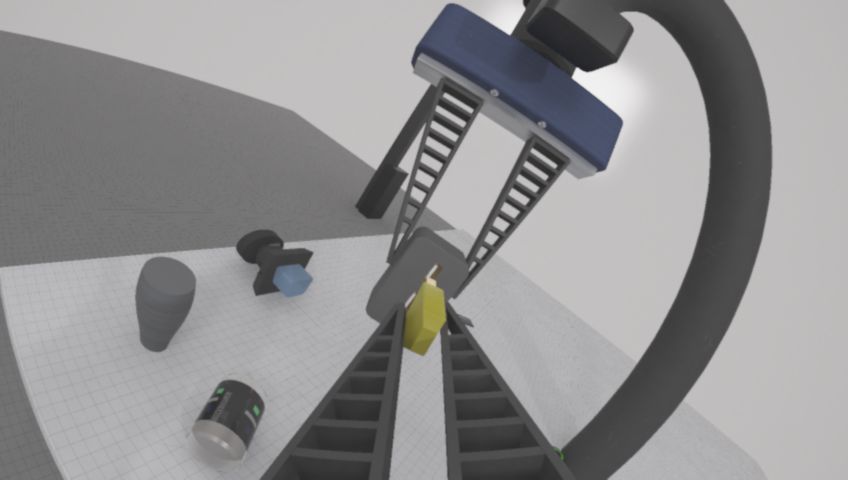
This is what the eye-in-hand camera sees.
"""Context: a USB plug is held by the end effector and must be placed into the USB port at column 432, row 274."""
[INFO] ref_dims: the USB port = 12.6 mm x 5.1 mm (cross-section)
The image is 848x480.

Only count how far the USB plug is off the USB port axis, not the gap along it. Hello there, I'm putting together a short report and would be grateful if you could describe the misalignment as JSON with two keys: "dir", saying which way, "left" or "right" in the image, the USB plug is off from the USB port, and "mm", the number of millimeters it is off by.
{"dir": "left", "mm": 3.5}

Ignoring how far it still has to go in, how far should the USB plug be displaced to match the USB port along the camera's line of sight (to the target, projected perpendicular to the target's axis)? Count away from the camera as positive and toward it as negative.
+7.3 mm

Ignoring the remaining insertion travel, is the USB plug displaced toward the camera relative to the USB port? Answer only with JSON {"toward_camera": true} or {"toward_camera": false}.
{"toward_camera": true}

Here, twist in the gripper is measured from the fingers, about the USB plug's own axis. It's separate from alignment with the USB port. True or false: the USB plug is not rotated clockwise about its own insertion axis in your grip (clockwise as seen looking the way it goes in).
False

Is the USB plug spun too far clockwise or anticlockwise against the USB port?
anticlockwise

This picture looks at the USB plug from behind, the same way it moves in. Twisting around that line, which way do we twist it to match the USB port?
Clockwise.
